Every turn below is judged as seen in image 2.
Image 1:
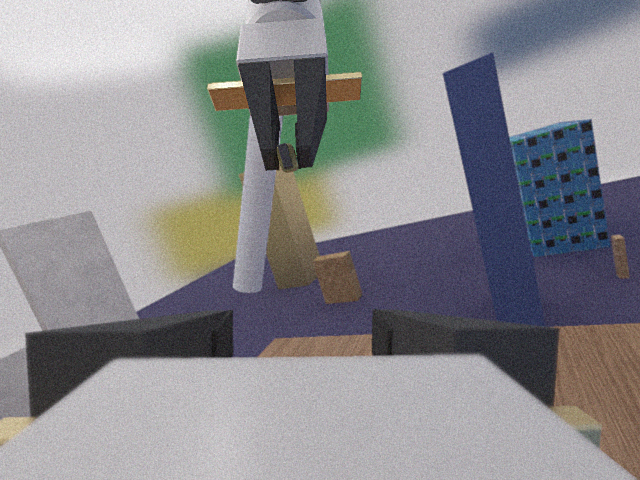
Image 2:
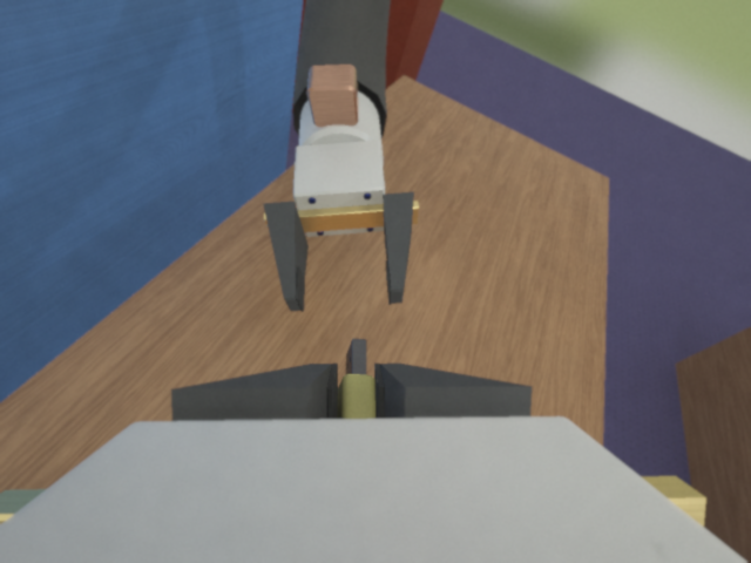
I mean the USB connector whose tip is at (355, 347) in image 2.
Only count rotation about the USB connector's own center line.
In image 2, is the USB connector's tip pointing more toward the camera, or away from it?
Away
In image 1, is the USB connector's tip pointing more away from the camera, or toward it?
Toward
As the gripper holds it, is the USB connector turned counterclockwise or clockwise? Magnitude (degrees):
Clockwise, 11 degrees
